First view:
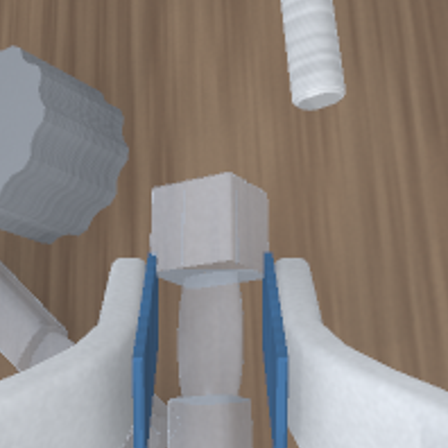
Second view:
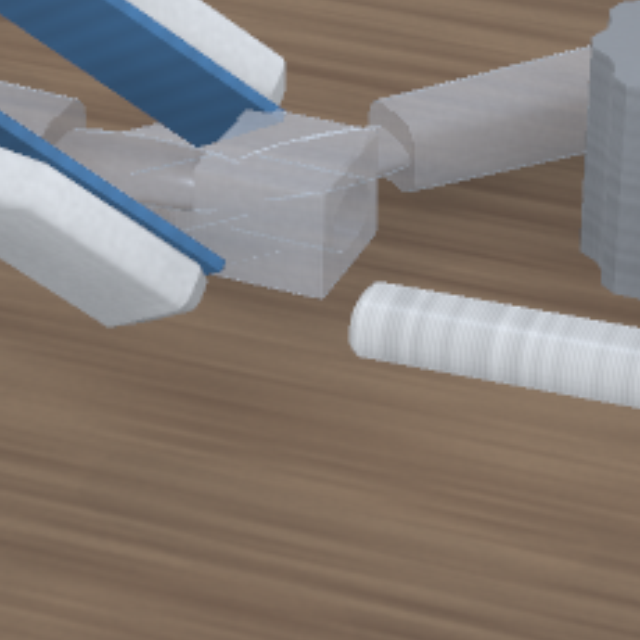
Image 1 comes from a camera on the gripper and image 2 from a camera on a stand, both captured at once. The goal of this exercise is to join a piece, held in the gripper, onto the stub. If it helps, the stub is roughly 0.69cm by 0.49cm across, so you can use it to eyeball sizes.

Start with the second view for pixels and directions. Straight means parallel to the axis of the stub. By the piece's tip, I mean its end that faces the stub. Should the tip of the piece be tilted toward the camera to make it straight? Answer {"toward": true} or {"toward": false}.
{"toward": false}
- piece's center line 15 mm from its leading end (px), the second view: x=186, y=179
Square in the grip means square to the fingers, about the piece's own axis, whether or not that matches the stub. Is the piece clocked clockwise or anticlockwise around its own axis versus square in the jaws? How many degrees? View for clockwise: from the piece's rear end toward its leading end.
anticlockwise, 32 deg
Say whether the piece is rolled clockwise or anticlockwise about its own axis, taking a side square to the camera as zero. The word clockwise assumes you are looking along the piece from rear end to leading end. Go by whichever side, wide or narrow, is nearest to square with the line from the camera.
clockwise
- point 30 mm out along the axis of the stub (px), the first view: x=350, y=342
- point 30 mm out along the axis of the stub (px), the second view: x=3, y=252
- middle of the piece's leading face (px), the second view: x=350, y=214
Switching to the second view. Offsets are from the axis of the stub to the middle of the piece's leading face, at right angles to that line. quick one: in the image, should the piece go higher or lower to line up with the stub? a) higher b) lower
b
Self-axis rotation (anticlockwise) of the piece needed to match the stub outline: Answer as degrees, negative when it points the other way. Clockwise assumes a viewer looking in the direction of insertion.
2
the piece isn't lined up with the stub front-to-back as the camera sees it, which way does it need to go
forward, toward the camera
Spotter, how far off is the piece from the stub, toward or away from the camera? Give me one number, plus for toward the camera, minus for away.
-16.1 mm
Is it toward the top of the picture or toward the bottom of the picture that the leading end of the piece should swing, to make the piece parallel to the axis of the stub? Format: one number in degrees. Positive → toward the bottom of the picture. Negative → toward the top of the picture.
-2
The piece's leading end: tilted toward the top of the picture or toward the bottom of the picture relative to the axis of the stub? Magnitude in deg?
down, 2 deg
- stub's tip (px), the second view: x=360, y=317
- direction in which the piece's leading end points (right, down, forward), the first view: [0.00, -0.91, 0.42]
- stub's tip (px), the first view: x=319, y=101
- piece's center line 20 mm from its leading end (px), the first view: x=210, y=344
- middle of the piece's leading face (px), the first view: x=210, y=190
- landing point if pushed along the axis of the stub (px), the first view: x=207, y=144
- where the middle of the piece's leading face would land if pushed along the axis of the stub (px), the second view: x=428, y=228
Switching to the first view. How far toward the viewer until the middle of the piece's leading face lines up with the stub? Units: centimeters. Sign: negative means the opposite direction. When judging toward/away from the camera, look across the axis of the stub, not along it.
0.97
